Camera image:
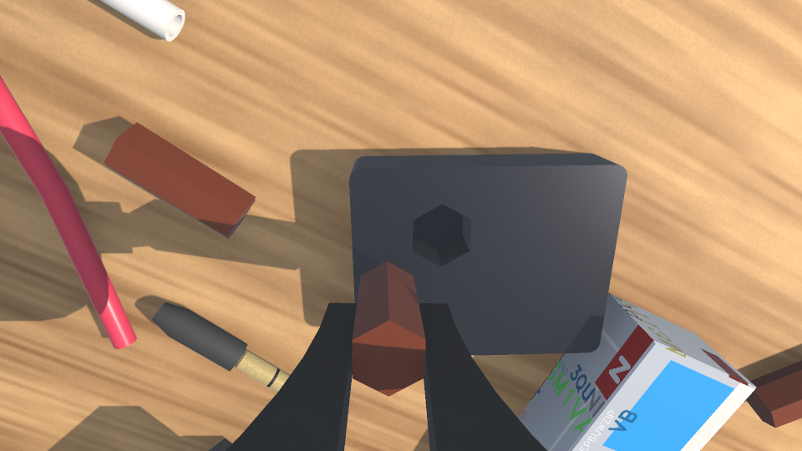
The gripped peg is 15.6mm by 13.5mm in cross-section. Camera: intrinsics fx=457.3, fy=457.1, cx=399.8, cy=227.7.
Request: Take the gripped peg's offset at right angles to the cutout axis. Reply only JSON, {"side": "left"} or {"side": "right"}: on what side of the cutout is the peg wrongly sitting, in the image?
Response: {"side": "left"}

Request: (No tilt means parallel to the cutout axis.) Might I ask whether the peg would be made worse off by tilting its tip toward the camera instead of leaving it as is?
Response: No

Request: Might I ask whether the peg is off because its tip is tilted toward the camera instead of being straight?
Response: No

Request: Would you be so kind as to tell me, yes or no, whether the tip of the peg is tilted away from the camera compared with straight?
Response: Yes

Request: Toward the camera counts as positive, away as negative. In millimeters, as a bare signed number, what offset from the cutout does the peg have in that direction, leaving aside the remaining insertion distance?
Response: -9.4

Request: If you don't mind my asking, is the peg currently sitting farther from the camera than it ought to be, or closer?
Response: farther

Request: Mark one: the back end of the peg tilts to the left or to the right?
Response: right

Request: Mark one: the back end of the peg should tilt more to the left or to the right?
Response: left

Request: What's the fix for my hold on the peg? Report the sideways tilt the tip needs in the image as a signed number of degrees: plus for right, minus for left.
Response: 1.5°
